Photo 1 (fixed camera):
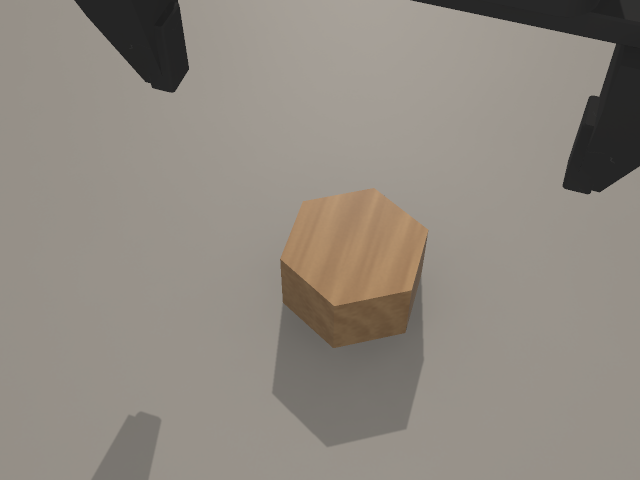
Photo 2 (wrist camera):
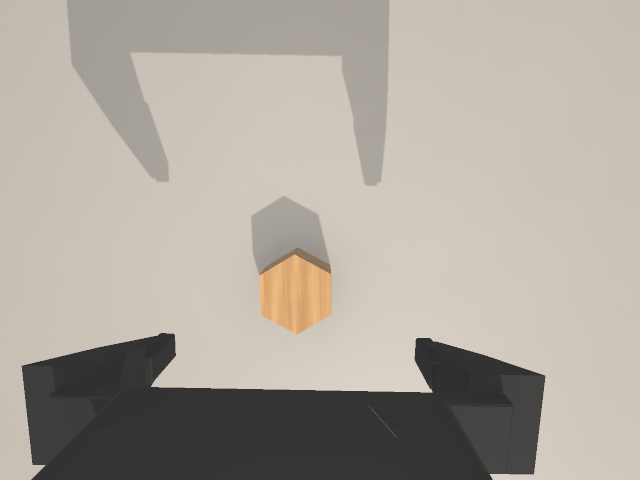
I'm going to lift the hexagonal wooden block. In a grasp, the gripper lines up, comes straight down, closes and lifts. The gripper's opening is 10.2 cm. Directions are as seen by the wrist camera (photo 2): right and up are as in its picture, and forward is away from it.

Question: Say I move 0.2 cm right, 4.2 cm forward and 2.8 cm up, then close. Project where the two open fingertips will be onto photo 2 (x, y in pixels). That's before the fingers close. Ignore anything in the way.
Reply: (210, 271) and (398, 275)

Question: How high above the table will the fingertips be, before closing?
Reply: 1.0 cm

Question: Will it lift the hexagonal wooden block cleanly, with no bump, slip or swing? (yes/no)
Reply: yes

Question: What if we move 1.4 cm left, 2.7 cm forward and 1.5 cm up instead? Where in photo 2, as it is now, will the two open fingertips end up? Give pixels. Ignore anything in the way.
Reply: (169, 299) and (373, 302)

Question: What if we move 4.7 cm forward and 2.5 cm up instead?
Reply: (209, 275) and (392, 278)

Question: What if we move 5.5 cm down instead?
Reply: (175, 473) and (414, 478)

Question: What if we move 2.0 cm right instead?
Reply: (221, 344) and (460, 349)
